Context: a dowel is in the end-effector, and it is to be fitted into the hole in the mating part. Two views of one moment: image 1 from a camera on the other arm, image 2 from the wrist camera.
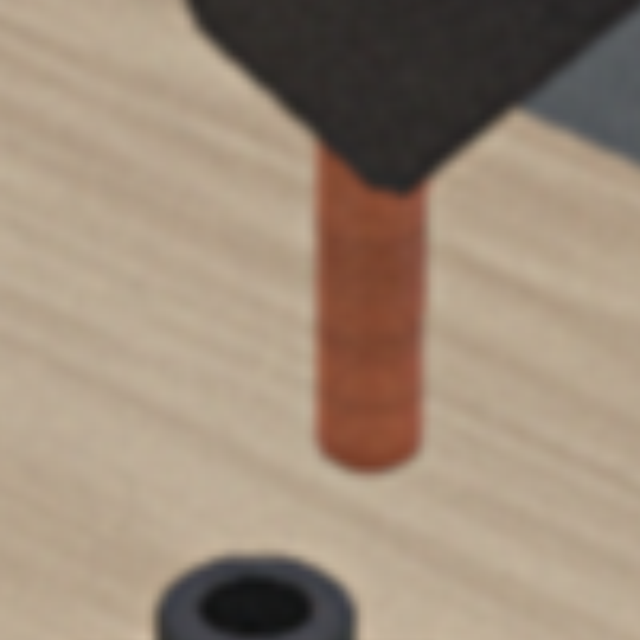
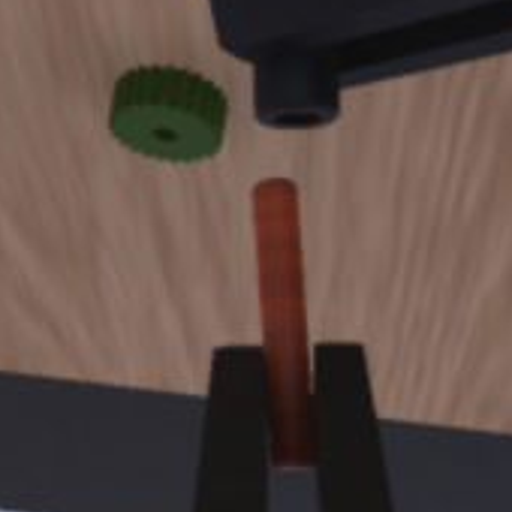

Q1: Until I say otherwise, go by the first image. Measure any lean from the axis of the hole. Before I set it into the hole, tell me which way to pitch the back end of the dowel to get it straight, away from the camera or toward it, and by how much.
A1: Away from the camera by 2°
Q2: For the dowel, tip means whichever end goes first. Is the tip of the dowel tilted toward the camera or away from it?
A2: away
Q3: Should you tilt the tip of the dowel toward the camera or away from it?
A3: toward
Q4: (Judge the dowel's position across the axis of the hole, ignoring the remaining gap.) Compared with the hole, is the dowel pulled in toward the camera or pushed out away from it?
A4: Pushed out
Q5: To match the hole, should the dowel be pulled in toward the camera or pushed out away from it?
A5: Pulled in
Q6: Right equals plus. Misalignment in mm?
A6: 4 mm
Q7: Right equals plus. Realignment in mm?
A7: -4 mm
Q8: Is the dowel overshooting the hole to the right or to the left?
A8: right
